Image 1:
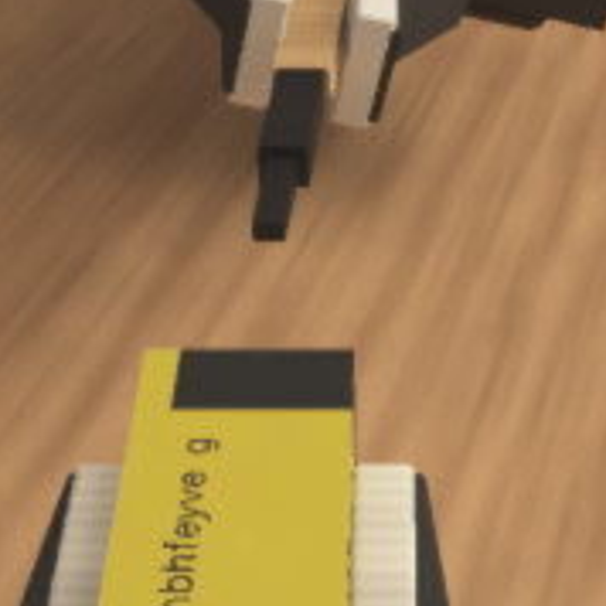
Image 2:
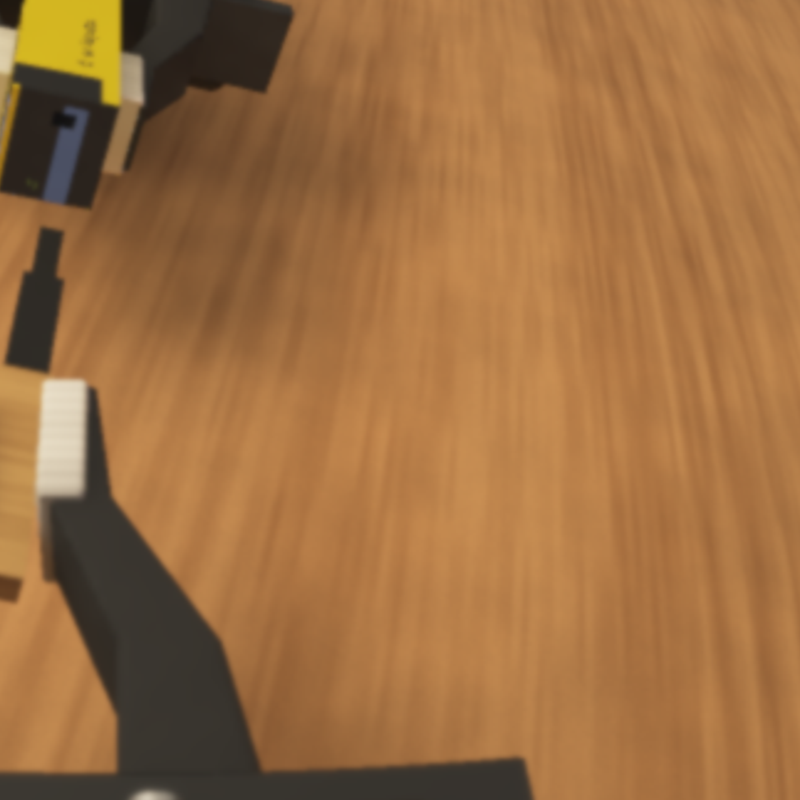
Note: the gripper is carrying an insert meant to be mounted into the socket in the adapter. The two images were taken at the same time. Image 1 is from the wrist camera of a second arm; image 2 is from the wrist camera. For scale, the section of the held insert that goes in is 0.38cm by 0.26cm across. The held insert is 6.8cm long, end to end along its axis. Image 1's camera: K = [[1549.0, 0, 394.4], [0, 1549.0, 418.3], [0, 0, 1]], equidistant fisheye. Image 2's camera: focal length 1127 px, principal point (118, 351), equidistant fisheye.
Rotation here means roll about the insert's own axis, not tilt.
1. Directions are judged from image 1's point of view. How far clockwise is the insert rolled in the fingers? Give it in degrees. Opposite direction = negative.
-13
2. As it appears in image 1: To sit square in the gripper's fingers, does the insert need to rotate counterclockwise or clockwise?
Clockwise
